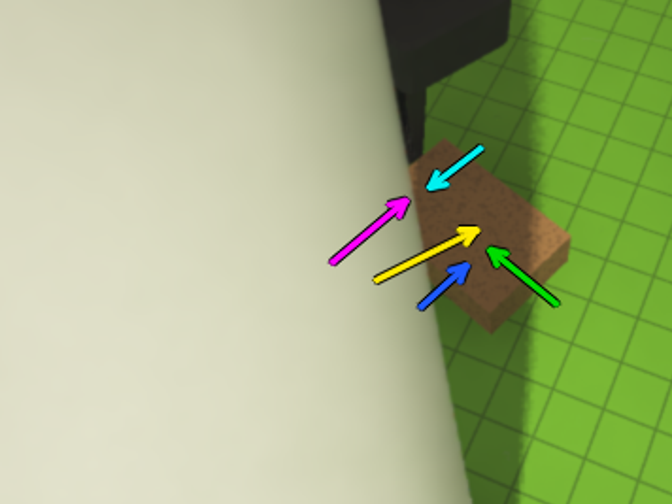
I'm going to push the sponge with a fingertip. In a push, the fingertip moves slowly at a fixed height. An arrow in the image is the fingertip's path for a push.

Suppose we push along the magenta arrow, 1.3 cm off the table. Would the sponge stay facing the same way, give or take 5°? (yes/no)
no
